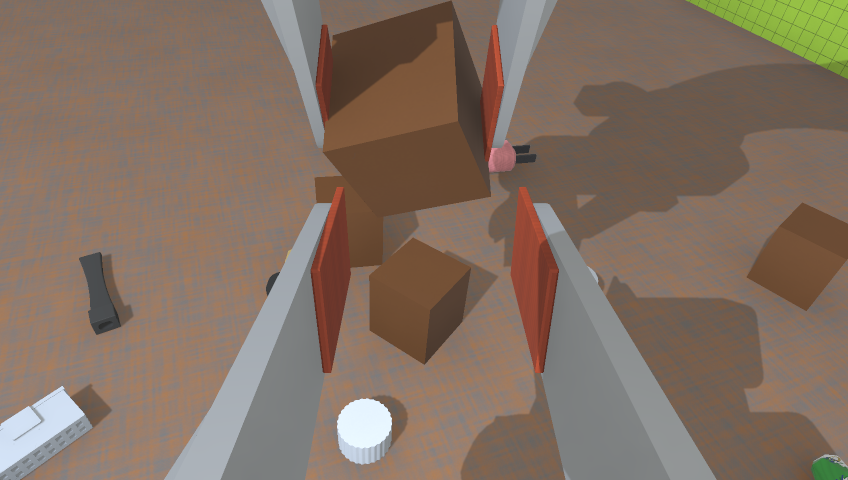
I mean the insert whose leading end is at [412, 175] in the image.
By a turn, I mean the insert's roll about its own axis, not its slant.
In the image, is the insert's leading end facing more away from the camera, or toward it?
toward
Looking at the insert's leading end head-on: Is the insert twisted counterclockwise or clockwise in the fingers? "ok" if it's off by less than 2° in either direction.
counterclockwise
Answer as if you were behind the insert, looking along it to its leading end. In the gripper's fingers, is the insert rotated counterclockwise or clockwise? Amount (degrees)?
clockwise, 19.8°
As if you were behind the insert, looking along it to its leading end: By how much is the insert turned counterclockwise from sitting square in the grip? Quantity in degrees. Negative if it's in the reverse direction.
-19.8
